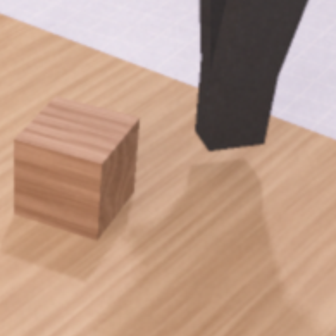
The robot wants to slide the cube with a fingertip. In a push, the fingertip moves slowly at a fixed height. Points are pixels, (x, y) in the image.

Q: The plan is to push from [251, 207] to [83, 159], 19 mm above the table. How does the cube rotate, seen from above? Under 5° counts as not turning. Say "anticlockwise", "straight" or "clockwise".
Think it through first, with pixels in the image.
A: In the image, it goes mostly left.
The center of mass is at [76, 166]. Projected to the push's height, it's at [76, 157].
The push's line passes through the center of mass.
Pushing left, through the center of mass, slides it with almost no turn.
Answer: straight
